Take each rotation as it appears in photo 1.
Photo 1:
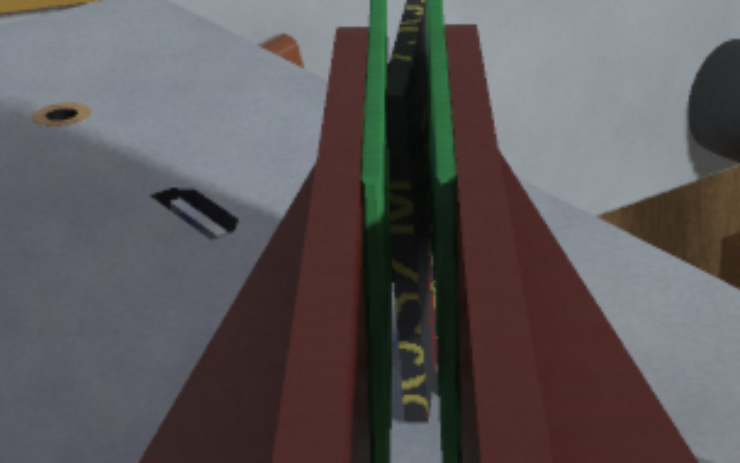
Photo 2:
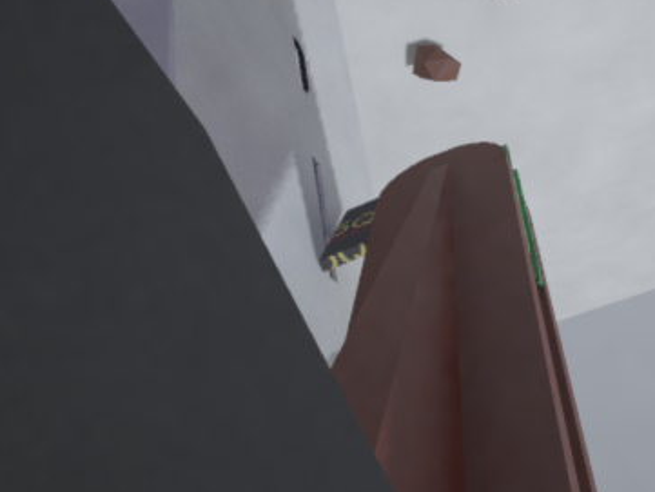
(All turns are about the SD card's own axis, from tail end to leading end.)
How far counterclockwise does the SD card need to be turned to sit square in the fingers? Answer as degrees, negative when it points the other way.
+6
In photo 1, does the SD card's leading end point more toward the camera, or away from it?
Away
